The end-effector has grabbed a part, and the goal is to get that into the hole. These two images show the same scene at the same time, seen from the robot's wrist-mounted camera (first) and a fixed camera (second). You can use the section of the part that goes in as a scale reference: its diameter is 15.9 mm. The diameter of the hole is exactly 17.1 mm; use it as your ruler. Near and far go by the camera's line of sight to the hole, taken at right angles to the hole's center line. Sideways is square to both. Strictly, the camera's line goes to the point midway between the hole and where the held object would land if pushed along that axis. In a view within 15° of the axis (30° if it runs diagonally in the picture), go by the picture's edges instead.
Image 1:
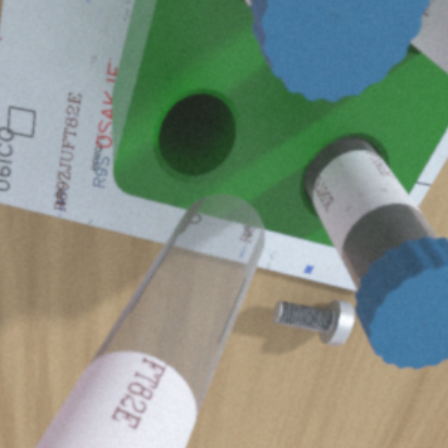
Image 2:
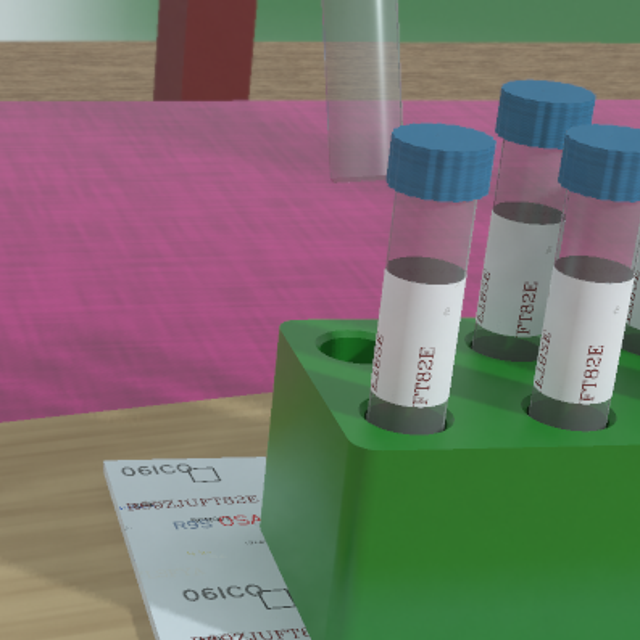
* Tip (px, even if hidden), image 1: (221, 236)
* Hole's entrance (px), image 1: (197, 138)
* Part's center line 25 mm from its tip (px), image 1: (188, 302)
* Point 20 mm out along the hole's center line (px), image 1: (207, 174)
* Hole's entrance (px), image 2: (358, 346)
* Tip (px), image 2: (367, 181)
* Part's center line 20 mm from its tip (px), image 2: (363, 86)
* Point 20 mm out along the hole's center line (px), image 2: (368, 263)
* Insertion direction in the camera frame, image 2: [-0.05, 0.91, 0.41]
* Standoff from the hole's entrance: 39.6 mm
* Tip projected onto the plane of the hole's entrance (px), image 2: (347, 350)
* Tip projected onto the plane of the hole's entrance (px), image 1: (200, 154)
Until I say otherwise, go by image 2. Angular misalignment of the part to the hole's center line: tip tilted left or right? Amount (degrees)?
9° right
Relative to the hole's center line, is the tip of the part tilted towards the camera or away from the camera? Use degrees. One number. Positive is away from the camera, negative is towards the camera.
-17
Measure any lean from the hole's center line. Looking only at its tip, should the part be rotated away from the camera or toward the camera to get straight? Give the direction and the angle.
Away from the camera, 17°
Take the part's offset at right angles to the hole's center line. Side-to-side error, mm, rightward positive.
-2.3 mm
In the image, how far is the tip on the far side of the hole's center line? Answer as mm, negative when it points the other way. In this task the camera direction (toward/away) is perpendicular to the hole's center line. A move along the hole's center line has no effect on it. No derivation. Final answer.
-2.7
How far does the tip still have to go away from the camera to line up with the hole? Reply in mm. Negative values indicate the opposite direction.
2.7
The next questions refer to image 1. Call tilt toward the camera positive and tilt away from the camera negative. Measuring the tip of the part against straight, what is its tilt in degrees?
-8°
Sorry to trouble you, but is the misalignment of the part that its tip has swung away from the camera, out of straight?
Yes
